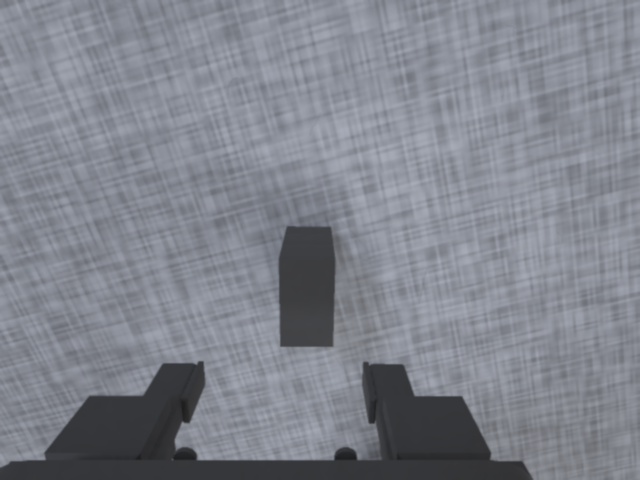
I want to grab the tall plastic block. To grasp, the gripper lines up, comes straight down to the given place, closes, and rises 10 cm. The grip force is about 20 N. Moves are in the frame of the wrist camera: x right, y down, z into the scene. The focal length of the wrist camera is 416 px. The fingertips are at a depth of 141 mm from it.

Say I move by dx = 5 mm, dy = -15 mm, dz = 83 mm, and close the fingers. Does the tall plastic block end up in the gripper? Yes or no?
Yes

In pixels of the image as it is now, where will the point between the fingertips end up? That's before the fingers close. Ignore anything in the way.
(307, 295)

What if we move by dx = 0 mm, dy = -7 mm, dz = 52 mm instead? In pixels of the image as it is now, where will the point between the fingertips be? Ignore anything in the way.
(293, 321)

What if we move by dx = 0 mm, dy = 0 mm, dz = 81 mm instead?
(297, 323)

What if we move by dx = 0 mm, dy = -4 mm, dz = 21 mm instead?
(288, 345)

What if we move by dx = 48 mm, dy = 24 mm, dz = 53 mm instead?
(397, 387)

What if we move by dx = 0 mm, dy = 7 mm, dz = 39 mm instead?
(291, 360)

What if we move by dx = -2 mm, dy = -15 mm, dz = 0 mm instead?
(277, 327)

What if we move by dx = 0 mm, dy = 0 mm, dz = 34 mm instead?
(290, 347)

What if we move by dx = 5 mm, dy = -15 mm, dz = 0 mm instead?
(297, 327)
